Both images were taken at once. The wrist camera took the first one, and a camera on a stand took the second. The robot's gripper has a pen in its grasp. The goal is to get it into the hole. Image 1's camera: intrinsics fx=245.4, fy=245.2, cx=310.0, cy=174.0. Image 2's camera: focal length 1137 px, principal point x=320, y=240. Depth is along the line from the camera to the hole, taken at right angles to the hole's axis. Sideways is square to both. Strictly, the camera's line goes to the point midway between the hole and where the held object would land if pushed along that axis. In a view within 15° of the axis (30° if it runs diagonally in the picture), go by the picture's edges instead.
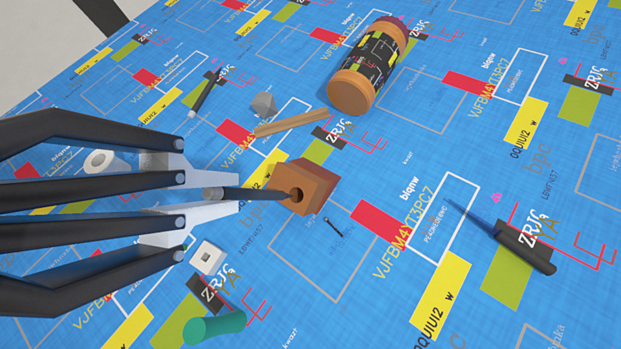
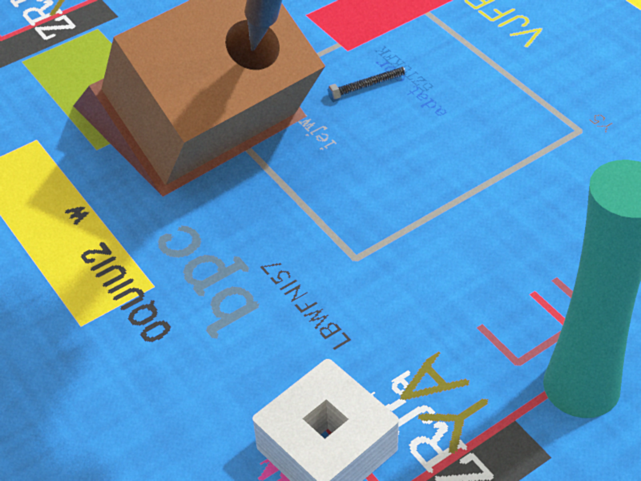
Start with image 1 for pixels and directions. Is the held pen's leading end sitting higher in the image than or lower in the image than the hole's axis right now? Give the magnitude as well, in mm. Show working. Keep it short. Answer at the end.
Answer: Leading end at x=293, y=196, hole at x=296, y=195
Gap along the axis ≈ 1.4 mm
Pushed straight in, it lands at x=294, y=195
Its miss has a component of 0.4 px toward the bottom of the picture
Scale that way ≈ 1.07 px/mm
Offset = 0.4 / 1.07 = 0.4 mm
So: lower, 0.4 mm
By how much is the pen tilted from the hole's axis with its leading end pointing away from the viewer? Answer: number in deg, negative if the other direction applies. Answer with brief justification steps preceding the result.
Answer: If it were straight, the pen would be seen about 28° from end-on
It's seen about 30° from end-on
Its tail end leans 30 - 28 = 2° away from the viewer, so its leading end points toward the viewer
So: -2
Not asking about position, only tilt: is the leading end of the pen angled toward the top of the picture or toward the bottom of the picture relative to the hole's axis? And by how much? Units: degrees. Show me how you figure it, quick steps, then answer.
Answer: Leading end at x=293, y=196
50 mm back along its center line: x=260, y=194
If it were straight, that would be at x=262, y=201
The difference has a component of 7.1 px toward the top of the picture
At about 1.33 px/mm, that's 7.1 / 1.33 = 5.3 mm
Its tail end leans asin(5.3 / 50) = 6° that way, so its leading end points toward the bottom of the picture
So: down, 6°
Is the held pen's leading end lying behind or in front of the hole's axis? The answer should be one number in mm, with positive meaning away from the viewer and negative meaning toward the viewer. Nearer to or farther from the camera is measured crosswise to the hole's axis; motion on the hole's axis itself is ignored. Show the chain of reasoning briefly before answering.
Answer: Image 1: leading end at x=293, y=196, hole at x=296, y=195
Image 2: leading end at x=252, y=49, hole at x=252, y=44
Let g be the gap along the axis, d the offset away from image 1's camera, and s the offset downward in image 1
s ≈ 0.4 mm
In image 1 it looks 2.7 mm out along the axis: 0.45 g + 0.89 d = 2.7
In image 2 it looks -1.2 mm out along the axis: 0.5 g - 0.86 d + 0.07 s = -1.2
Solving: g = 1.5 mm, d = 2.3 mm
So: 2.3
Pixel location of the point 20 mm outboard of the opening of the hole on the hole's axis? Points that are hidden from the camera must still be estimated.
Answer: x=285, y=196
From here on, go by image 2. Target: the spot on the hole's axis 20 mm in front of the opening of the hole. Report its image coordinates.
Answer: x=269, y=9
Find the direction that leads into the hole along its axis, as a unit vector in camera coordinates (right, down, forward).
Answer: [-0.27, 0.30, 0.91]
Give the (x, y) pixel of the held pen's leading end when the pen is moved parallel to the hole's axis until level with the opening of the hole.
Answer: x=251, y=51
